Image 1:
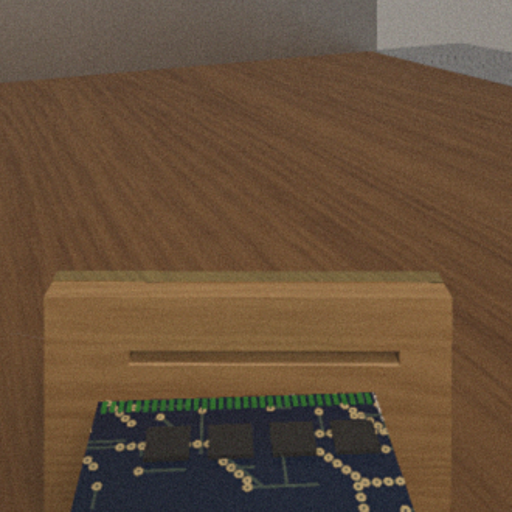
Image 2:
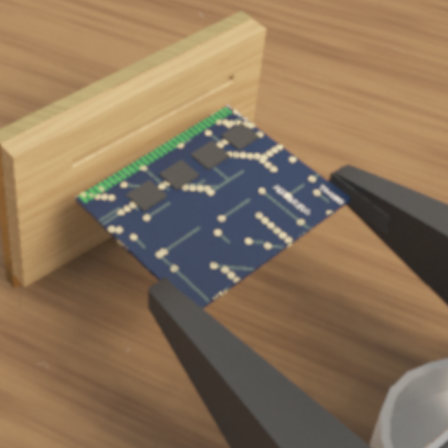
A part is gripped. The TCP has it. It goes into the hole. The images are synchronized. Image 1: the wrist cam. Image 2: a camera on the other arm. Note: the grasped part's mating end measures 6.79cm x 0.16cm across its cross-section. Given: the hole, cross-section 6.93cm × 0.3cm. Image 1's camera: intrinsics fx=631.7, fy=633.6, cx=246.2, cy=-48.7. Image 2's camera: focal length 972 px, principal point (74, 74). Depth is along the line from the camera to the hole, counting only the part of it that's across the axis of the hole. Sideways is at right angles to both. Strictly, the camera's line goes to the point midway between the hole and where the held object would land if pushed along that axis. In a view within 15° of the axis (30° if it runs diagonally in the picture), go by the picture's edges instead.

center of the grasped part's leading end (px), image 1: (237, 399)
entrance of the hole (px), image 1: (263, 358)
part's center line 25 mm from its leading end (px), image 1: (241, 489)
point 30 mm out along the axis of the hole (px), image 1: (267, 451)
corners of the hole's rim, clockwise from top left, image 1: (129, 352), (398, 352), (398, 364), (129, 363)
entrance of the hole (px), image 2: (157, 118)
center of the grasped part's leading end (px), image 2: (154, 150)
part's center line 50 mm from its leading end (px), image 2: (264, 243)
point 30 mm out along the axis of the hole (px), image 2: (217, 170)
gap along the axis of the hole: 7.0 mm
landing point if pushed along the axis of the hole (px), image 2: (141, 138)
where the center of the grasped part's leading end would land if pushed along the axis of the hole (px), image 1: (238, 379)
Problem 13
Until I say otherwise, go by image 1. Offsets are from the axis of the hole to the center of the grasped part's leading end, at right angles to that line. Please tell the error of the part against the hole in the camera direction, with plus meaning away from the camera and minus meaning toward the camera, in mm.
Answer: +5.4 mm
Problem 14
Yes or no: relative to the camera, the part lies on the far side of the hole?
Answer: Yes
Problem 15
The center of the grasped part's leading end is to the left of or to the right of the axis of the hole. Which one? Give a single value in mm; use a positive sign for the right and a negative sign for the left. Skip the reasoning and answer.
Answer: -6.7
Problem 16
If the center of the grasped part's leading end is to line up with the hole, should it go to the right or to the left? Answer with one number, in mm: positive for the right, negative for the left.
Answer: 6.7
